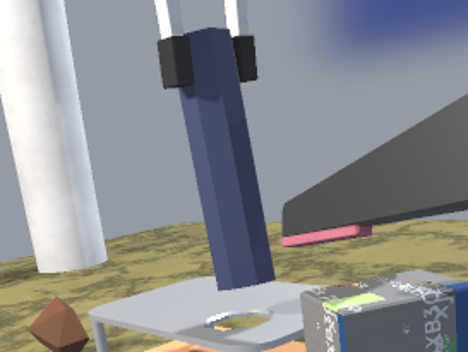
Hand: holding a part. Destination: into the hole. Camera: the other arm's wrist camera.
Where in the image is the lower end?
(247, 284)
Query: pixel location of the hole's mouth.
(239, 319)
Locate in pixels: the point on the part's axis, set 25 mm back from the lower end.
(233, 213)
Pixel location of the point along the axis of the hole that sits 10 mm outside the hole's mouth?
(235, 291)
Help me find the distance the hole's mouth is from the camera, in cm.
21.6 cm
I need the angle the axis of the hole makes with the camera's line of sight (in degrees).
75
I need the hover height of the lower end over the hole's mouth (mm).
12
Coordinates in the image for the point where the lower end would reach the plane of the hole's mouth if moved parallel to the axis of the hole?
(251, 316)
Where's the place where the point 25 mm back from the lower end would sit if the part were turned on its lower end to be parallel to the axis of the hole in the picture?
(238, 213)
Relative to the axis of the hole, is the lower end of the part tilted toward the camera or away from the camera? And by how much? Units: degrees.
8° toward
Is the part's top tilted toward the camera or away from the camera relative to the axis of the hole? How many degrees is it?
8° away
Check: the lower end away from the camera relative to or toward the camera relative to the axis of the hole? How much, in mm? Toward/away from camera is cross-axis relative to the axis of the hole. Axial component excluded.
Hard to tell from this view: somewhere between 8 mm toward and 3 mm away. I'd look again from closer, or from another side.
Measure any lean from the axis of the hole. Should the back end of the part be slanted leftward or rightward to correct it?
It should be slanted rightward.
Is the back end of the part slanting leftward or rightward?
It slants leftward.
